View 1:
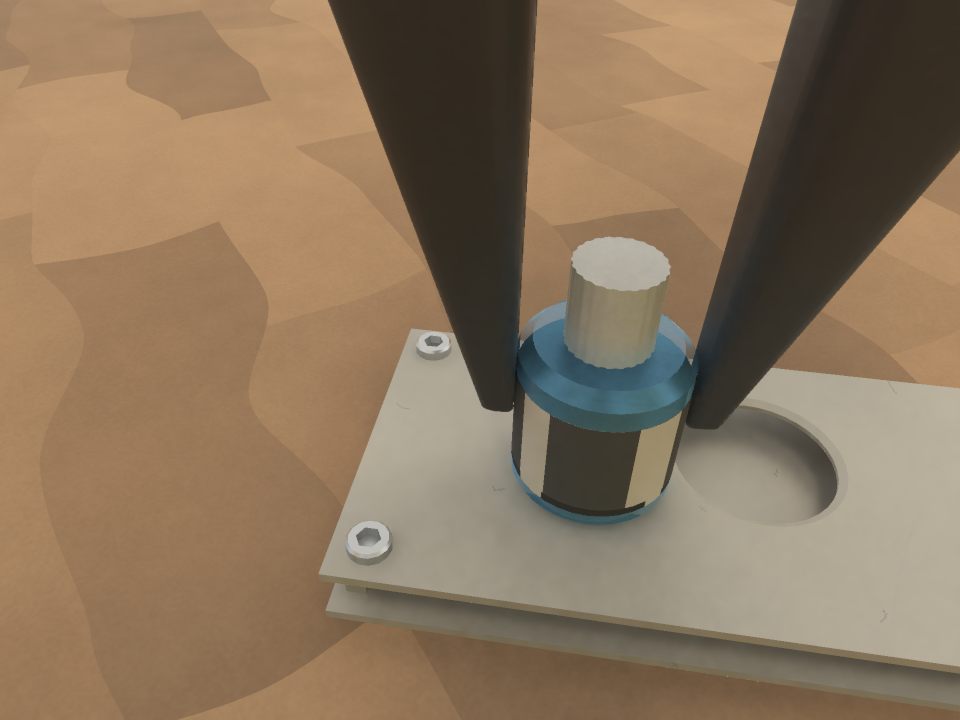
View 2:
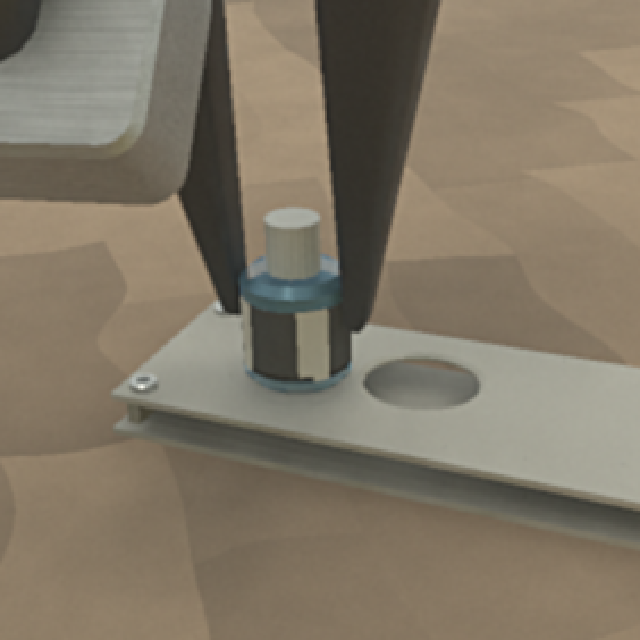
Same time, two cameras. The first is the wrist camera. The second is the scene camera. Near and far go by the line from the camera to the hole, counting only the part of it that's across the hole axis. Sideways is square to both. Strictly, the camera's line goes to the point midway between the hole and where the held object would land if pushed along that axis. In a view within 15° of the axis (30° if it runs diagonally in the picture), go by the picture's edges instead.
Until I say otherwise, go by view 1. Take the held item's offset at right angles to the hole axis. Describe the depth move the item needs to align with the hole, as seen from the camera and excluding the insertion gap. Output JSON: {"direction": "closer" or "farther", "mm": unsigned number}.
{"direction": "farther", "mm": 12.9}
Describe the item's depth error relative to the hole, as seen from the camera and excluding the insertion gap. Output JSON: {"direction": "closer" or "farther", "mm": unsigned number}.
{"direction": "closer", "mm": 12.9}
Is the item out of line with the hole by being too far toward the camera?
Yes
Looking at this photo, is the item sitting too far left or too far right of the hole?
It's sitting too far left.
